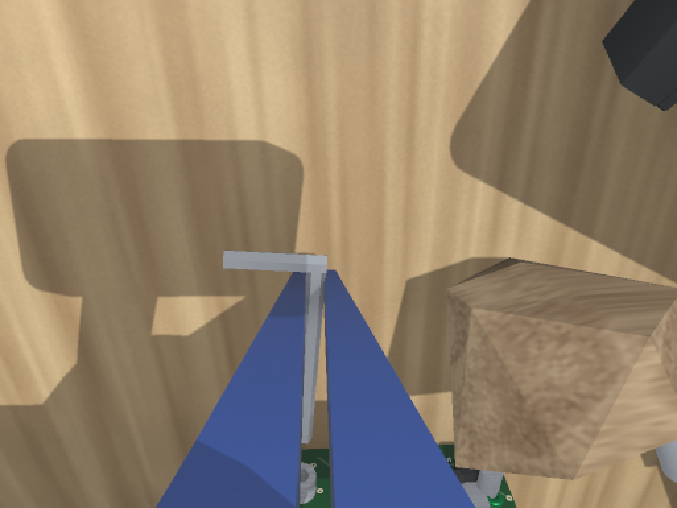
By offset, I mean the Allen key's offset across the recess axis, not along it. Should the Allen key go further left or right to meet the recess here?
left

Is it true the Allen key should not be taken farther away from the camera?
Yes

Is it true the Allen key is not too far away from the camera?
No

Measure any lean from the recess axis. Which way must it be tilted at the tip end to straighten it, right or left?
right

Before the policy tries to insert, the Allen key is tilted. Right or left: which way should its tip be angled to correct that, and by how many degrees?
Right, 3 degrees
